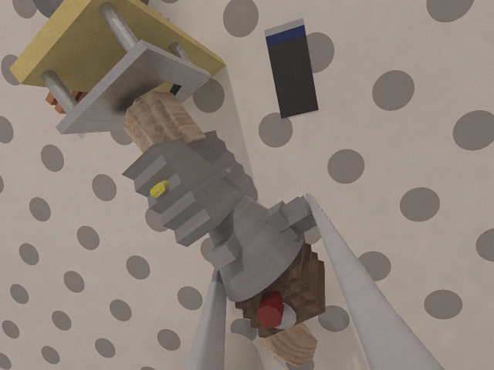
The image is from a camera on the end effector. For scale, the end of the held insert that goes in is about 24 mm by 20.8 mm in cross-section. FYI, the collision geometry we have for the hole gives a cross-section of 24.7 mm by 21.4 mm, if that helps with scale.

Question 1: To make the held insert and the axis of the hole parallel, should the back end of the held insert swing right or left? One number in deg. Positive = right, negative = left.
-3
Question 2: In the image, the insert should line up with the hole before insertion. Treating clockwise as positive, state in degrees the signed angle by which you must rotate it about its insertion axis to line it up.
+4°
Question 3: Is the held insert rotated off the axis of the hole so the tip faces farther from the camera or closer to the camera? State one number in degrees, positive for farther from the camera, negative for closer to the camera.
1
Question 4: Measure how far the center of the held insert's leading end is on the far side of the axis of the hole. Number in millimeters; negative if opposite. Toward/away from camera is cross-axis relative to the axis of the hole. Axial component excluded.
-4
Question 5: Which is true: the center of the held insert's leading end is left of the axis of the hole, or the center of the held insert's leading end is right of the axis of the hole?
Left
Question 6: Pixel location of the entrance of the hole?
[154, 101]
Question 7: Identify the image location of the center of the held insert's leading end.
[146, 108]
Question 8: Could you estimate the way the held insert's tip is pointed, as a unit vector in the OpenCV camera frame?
[-0.61, -0.79, -0.06]
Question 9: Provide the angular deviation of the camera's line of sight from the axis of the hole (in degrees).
70
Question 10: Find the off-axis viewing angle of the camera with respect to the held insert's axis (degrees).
69
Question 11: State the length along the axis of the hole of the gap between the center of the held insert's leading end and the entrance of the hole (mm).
2
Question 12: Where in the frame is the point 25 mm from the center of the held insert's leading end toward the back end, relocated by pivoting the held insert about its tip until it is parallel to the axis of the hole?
[183, 159]
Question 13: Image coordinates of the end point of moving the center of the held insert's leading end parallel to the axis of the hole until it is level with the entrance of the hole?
[143, 103]
